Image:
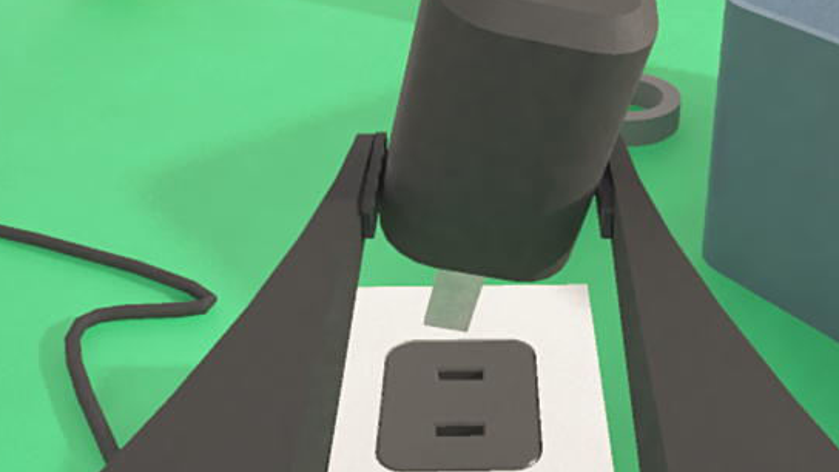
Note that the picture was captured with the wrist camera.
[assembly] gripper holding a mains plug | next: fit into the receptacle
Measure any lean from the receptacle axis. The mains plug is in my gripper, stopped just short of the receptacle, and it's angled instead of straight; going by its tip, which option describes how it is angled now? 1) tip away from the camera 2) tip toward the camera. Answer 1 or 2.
1
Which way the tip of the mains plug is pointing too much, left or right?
It points too much to the left.
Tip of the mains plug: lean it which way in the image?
Right
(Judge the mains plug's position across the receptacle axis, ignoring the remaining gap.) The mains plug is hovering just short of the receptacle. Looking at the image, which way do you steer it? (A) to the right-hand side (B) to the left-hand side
A
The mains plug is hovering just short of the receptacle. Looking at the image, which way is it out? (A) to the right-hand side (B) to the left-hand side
B
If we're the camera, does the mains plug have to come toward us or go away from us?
away from us
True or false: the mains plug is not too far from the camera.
True
